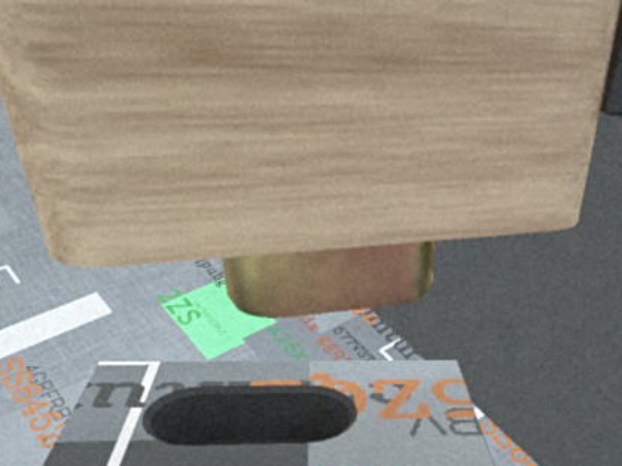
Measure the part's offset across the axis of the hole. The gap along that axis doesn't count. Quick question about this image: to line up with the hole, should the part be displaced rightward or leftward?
It should be displaced leftward.

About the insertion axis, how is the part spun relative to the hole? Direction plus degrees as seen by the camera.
CCW 13°
